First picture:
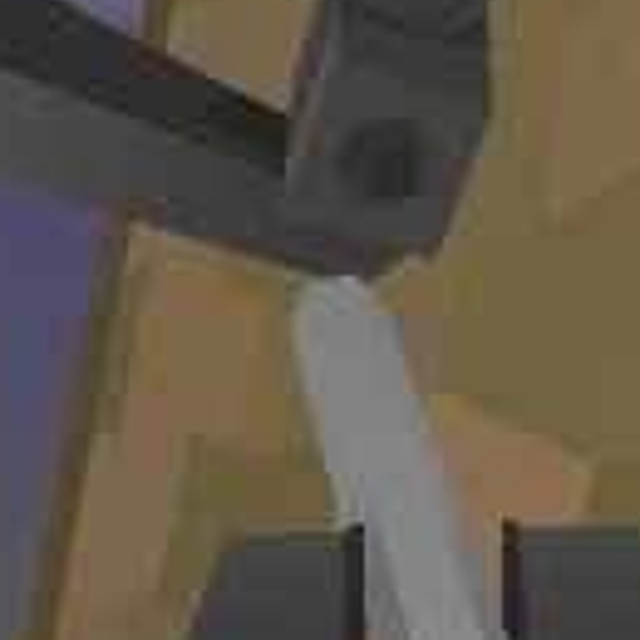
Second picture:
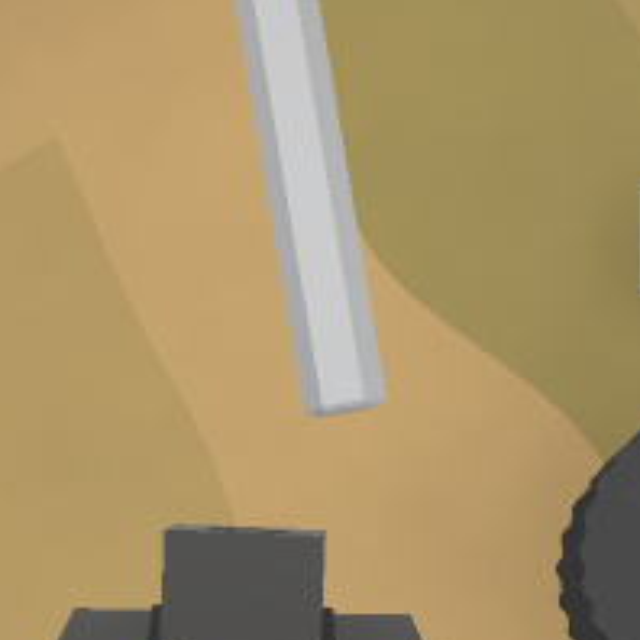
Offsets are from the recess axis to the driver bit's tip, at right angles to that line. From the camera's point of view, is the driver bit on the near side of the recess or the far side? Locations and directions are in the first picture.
The far side.
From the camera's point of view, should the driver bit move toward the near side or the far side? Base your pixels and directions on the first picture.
Toward the near side.
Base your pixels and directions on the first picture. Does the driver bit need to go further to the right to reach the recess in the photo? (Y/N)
Y
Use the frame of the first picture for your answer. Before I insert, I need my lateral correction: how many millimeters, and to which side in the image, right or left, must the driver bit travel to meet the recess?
3 mm, right
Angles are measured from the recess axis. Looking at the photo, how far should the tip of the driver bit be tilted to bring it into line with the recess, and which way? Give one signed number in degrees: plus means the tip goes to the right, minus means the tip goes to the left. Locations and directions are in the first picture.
7°
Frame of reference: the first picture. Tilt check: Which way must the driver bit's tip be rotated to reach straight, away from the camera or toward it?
The tip must be rotated 11° toward the camera.
